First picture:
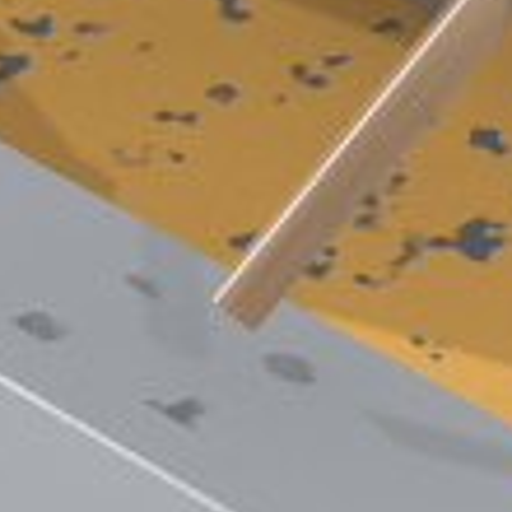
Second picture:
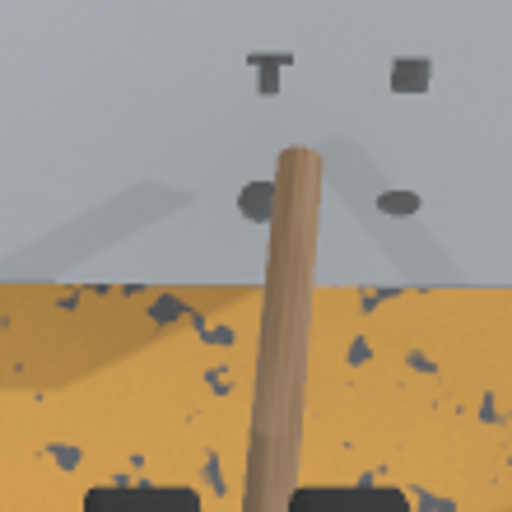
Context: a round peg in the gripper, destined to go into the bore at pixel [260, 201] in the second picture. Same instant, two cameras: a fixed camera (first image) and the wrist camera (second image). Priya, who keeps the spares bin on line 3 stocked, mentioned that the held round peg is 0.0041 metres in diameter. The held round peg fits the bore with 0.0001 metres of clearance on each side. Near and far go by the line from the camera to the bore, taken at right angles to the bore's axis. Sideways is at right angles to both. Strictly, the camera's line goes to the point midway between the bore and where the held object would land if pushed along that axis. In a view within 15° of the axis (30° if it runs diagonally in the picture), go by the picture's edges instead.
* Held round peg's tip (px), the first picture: x=230, y=313
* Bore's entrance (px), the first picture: x=293, y=368
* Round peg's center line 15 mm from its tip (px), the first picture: x=369, y=146
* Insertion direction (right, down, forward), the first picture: [-0.17, 0.88, 0.45]
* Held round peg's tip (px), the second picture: x=300, y=161
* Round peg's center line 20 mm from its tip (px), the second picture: x=282, y=351
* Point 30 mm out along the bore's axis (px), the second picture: x=313, y=367
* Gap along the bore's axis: 4.8 mm
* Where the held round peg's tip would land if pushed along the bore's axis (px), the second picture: x=291, y=139
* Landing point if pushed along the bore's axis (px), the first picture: x=213, y=372
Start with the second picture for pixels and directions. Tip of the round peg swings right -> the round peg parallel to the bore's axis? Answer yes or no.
No
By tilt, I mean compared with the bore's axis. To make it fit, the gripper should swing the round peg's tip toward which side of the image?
Left
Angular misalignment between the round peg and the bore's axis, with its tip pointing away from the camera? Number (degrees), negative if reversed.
-24
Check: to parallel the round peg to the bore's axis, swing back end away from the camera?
No
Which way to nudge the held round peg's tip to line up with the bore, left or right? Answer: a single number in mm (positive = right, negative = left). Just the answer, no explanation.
-4.6
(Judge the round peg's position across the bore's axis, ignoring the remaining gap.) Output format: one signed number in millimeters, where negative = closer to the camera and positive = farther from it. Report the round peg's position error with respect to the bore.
-5.0
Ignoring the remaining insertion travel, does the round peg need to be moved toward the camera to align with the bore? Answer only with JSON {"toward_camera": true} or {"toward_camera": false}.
{"toward_camera": false}
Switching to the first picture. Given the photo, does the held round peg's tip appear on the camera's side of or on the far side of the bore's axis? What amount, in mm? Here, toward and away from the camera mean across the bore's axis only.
4.3 mm to the camera's side
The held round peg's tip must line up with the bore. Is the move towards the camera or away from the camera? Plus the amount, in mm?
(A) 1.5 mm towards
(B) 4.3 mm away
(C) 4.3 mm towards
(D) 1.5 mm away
B
